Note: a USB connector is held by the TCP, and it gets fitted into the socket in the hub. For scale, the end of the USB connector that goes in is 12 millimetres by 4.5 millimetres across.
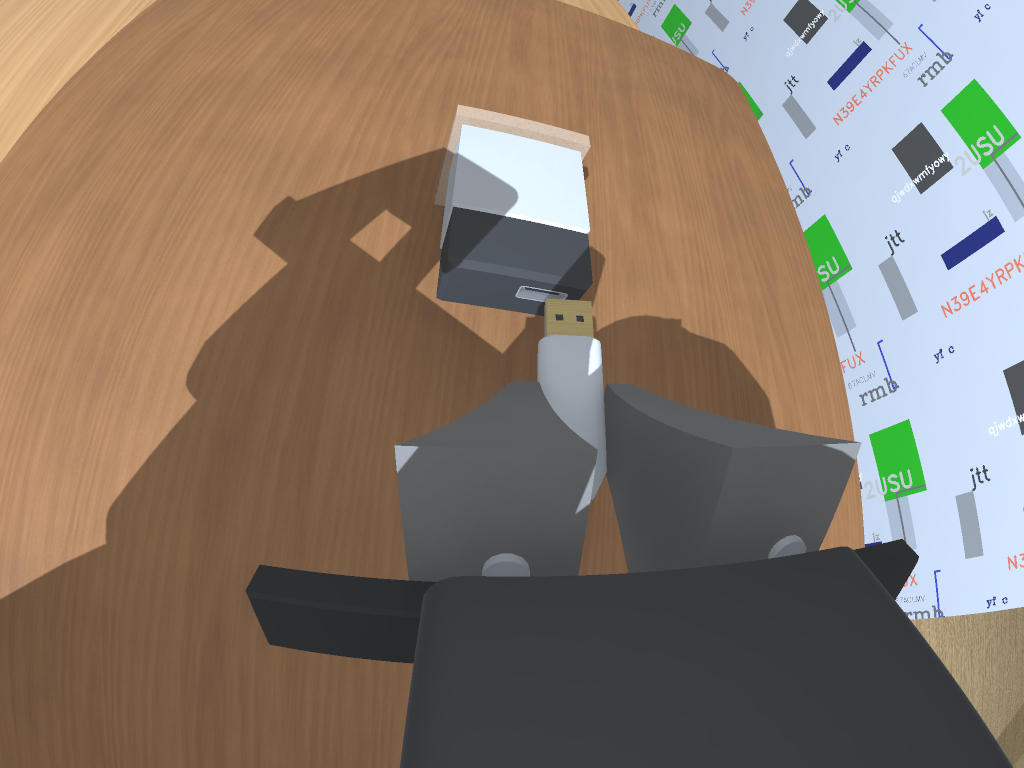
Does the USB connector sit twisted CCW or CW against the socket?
It sits twisted 13.4° CCW.
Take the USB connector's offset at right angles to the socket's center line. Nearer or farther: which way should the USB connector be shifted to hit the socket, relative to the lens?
Farther
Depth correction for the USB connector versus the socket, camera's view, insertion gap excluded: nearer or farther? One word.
farther
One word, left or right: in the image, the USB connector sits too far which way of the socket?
right
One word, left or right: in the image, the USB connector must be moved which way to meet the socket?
left
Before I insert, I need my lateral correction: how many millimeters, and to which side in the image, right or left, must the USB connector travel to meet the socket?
6.9 mm, left
